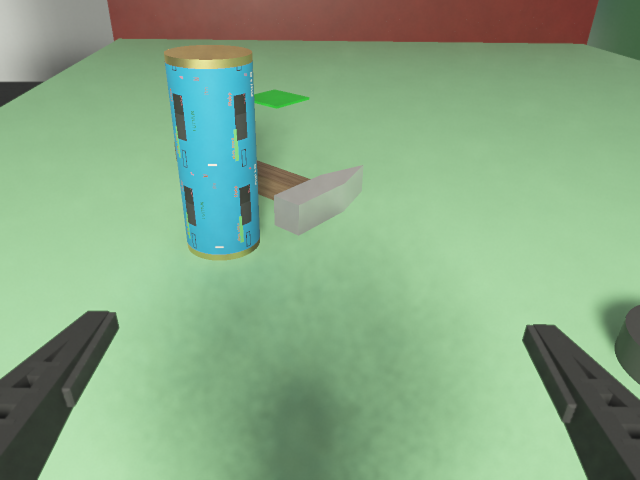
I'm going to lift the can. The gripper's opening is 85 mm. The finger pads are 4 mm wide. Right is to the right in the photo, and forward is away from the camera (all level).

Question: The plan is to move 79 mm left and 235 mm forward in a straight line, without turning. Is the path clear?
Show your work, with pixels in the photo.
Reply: Path of the gripper's tip: (320, 325) to (191, 76)
Height above the table: 120 mm to 120 mm
Nothing is in the way.
Answer: Yes.
